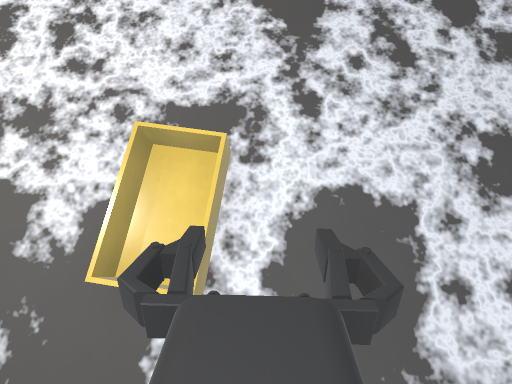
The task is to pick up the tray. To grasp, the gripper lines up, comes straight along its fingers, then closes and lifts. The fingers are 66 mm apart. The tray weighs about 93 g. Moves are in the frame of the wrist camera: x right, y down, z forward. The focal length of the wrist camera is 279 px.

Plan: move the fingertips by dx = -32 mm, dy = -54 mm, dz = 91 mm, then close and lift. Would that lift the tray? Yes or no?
Yes

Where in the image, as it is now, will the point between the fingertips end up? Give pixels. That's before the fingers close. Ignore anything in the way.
(224, 163)

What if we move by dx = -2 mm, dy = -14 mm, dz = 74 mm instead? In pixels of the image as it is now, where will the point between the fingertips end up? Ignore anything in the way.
(256, 208)

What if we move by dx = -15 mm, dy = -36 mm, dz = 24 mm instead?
(238, 180)

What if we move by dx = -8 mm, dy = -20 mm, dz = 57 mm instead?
(249, 202)
